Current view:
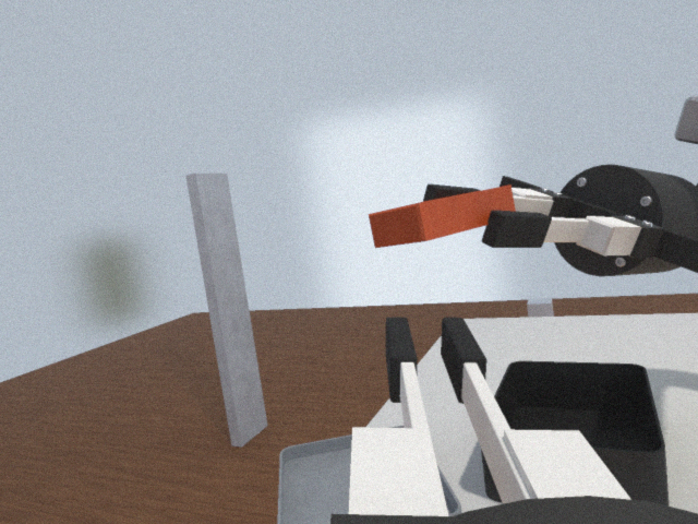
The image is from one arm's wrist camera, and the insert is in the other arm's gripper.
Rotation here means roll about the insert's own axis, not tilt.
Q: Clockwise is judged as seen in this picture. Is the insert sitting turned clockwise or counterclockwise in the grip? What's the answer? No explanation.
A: counterclockwise
